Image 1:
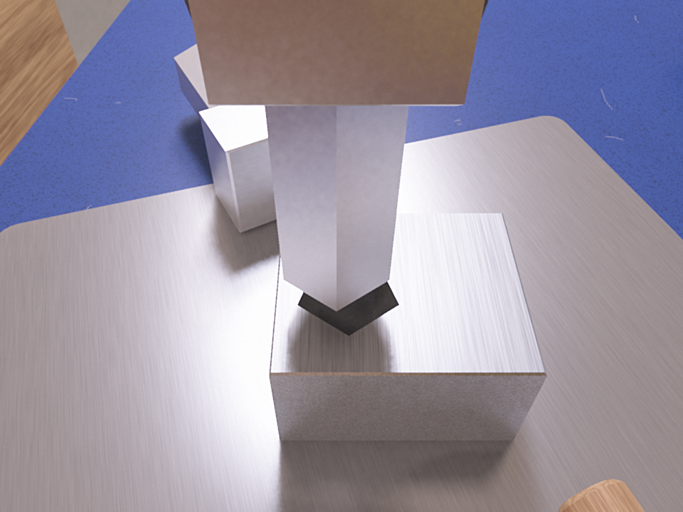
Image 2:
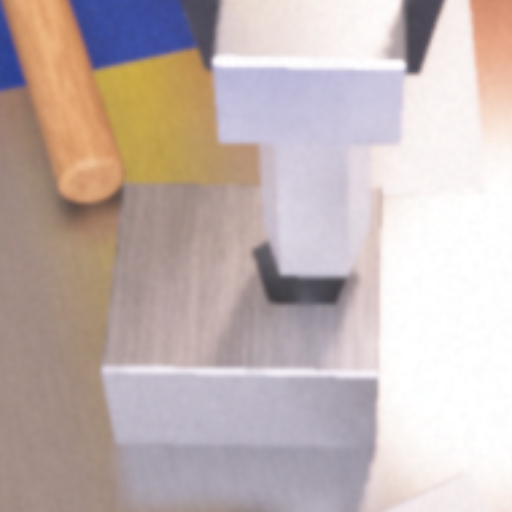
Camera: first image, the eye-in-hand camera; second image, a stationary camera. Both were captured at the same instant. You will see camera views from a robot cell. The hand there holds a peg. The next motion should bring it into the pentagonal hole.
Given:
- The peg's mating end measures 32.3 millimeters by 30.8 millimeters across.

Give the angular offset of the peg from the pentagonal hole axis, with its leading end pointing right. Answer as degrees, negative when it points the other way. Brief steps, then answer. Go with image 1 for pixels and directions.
Leading end at (336, 268)
50 mm back along its center line: (336, 138)
If it were straight, that would be at (336, 136)
The difference has a component of 0.1 px right
At about 4.05 px/mm, that's 0.1 / 4.05 = 0.0 mm
Its back end leans asin(0.0 / 50) = 0° that way
Answer: 0
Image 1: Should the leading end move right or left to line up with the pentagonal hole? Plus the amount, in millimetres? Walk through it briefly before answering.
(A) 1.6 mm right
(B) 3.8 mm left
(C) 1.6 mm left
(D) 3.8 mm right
Leading end at (336, 268), pentagonal hole at (348, 291)
Gap along the axis ≈ 12.7 mm
Pushed straight in, it lands at (336, 294)
Its miss has a component of 11.6 px left
Scale that way ≈ 3.05 px/mm
Offset = 11.6 / 3.05 = 3.8 mm
Answer: D
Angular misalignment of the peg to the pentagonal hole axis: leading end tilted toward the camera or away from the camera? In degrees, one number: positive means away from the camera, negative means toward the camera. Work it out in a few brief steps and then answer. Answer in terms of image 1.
Leading end at (336, 268)
50 mm back along its center line: (336, 138)
If it were straight, that would be at (336, 136)
The difference has a component of 1.8 px toward the camera
At about 2.46 px/mm, that's 1.8 / 2.46 = 0.7 mm
Its back end leans asin(0.7 / 50) = 1° that way, so its leading end points away from the camera
Answer: 1
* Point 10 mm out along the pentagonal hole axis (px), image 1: (348, 272)
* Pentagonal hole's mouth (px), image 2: (303, 265)
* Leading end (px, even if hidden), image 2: (316, 239)
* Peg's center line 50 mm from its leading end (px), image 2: (314, 136)
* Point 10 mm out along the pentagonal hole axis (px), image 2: (303, 247)
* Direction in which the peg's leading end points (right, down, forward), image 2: [-0.02, 0.63, 0.78]
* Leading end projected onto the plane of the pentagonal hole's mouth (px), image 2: (316, 263)
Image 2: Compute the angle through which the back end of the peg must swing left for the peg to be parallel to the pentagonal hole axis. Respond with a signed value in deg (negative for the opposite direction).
0
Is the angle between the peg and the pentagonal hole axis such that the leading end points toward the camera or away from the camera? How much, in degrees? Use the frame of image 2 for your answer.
Toward, 1°
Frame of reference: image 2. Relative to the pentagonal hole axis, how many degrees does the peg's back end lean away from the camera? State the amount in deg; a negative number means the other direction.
1
